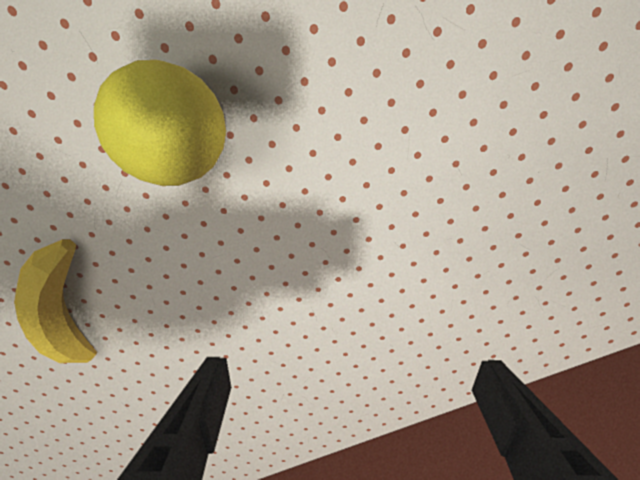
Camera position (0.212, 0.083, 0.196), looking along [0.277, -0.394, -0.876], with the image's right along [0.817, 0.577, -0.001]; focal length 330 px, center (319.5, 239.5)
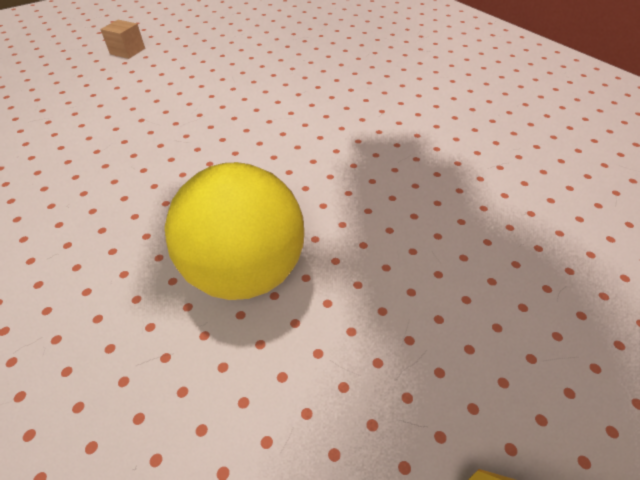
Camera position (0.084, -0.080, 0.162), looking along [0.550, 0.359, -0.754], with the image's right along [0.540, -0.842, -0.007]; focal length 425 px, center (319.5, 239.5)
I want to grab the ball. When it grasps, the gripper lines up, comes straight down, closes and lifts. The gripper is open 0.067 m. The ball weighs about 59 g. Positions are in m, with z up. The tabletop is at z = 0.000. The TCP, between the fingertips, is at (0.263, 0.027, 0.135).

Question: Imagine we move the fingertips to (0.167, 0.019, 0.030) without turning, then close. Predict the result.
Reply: It's held firmly, and lifts cleanly.

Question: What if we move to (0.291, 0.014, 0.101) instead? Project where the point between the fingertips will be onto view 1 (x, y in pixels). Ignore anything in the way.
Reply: (382, 348)

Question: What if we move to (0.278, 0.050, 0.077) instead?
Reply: (405, 240)

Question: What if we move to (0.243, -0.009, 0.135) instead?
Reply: (226, 413)

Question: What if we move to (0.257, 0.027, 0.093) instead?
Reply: (331, 276)

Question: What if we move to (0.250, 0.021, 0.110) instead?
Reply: (305, 306)

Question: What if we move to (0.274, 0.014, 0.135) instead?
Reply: (355, 412)

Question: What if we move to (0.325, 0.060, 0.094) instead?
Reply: (521, 303)
